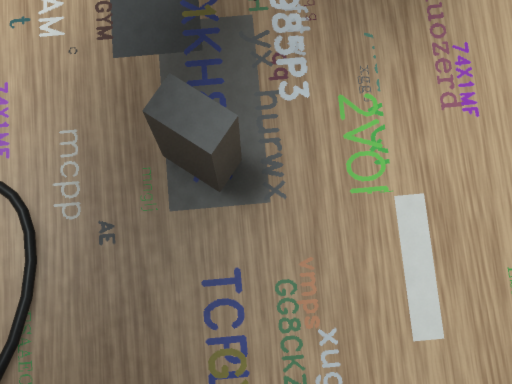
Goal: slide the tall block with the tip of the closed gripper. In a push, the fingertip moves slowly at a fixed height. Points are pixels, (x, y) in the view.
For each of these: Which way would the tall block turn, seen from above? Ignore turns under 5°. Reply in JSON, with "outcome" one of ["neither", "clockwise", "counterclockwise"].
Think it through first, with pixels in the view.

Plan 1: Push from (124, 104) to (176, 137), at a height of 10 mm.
Center of mass: (196, 137)
The line of the push goes through the center of mass.
That leaves almost no lever to turn it.
Answer: {"outcome": "neither"}
